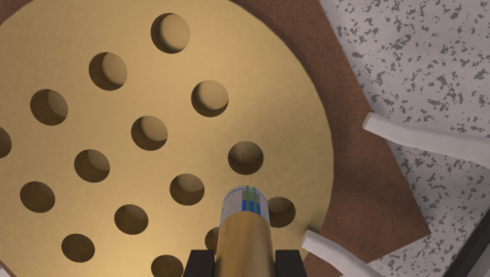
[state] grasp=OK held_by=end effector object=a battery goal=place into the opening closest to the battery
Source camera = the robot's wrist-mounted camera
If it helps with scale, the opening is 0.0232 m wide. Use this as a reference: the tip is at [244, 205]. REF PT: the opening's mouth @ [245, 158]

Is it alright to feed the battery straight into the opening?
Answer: No. Shift the battery 1 mm to the far side. Then slide it straight in.
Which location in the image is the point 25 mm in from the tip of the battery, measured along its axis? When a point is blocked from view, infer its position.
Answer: [244, 234]
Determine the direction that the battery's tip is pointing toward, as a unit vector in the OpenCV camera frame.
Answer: [0.00, -0.29, 0.96]
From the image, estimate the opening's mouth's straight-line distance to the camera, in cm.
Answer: 24.5 cm
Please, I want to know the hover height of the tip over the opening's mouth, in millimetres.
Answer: 69 mm
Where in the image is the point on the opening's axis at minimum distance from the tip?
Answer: [246, 208]
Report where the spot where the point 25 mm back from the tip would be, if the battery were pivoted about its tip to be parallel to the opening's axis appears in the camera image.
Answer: [244, 234]
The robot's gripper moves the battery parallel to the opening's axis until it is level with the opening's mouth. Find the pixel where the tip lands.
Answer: [244, 156]
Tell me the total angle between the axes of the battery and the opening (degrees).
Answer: 0°
